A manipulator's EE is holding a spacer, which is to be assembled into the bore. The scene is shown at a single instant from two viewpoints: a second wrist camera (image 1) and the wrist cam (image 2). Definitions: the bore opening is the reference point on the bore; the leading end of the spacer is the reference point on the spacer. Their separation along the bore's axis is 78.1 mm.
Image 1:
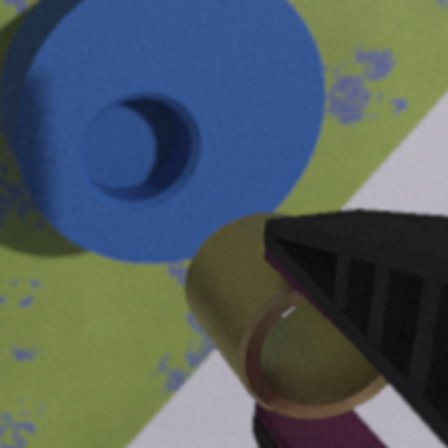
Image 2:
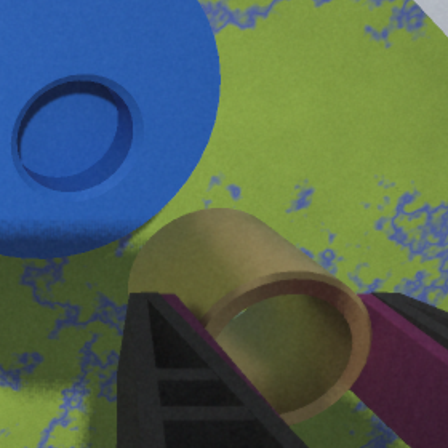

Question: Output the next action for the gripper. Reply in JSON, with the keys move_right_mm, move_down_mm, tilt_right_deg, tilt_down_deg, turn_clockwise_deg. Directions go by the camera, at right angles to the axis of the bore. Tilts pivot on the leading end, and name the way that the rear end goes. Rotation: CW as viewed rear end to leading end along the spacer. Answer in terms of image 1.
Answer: {"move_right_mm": 1.3, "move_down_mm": 0.1, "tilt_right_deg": 0, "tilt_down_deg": 0, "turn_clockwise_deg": 0}
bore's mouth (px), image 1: (139, 153)
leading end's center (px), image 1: (256, 279)
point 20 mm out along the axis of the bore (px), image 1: (161, 176)
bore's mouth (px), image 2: (77, 140)
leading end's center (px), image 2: (205, 279)
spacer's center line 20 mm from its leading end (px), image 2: (265, 342)
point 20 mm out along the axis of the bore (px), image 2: (100, 163)
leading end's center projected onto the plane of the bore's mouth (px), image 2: (75, 144)
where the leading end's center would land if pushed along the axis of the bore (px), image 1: (134, 152)
